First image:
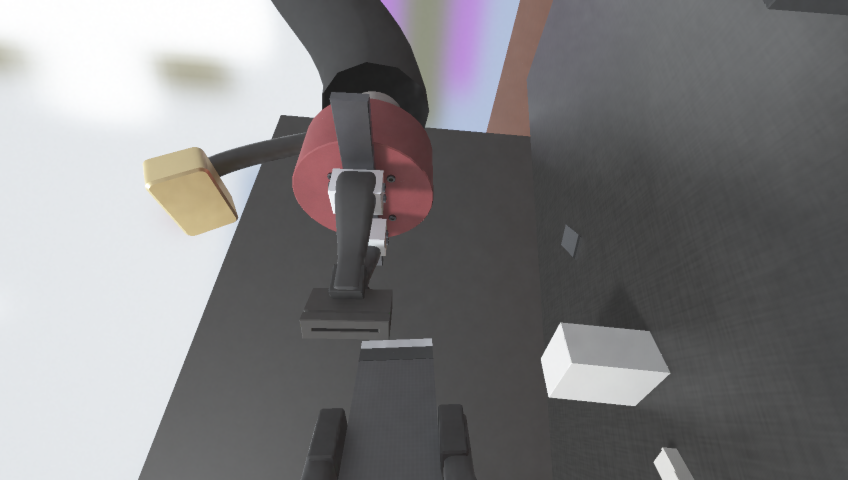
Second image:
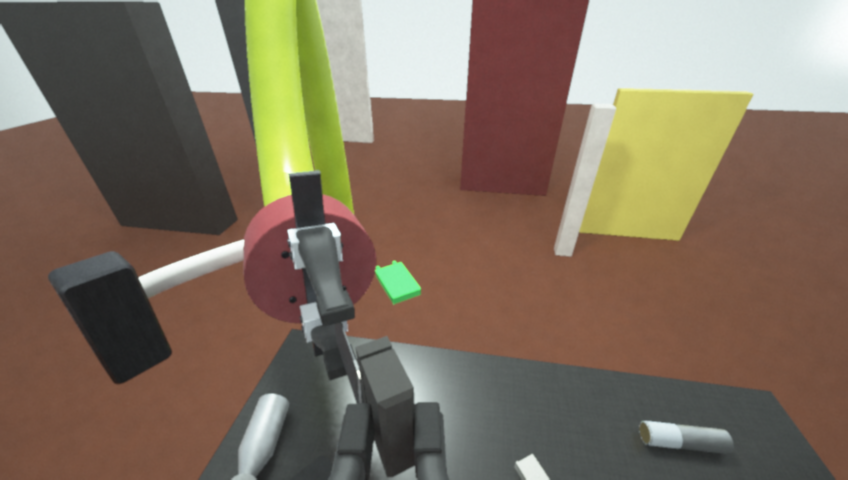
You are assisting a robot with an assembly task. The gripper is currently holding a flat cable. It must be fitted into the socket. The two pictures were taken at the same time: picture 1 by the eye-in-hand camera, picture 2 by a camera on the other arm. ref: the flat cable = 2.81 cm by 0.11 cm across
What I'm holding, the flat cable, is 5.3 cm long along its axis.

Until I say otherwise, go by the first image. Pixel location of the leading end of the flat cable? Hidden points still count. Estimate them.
[397, 340]
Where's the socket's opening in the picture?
[345, 330]
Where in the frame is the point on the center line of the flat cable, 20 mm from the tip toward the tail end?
[394, 383]
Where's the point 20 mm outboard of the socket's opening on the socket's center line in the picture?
[335, 368]
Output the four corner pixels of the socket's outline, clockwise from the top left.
[311, 328], [378, 329], [378, 332], [311, 331]
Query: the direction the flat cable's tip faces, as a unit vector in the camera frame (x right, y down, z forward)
[-0.03, -0.49, 0.87]
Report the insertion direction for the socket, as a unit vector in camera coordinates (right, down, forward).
[-0.02, -0.48, 0.88]
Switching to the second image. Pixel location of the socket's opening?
[375, 379]
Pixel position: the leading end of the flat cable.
[362, 402]
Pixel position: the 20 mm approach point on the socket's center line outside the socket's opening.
[360, 341]
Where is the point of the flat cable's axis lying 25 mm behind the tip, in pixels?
[347, 359]
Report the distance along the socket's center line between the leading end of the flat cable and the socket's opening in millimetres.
9.8 mm
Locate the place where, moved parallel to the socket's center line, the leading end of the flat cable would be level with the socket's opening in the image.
[370, 423]
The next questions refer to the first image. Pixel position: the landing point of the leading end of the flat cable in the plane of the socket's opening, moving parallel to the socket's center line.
[398, 323]
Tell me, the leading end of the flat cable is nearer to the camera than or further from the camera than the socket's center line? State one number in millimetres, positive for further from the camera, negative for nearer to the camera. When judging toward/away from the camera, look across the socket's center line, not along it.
-7.6
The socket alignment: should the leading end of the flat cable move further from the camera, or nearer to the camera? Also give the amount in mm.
further, 7.6 mm
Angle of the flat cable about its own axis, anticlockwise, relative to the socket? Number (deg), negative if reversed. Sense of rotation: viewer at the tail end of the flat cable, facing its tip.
4
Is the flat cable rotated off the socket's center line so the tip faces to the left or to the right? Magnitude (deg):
0°
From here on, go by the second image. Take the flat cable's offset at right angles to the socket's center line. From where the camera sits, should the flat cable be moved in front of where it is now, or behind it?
in front
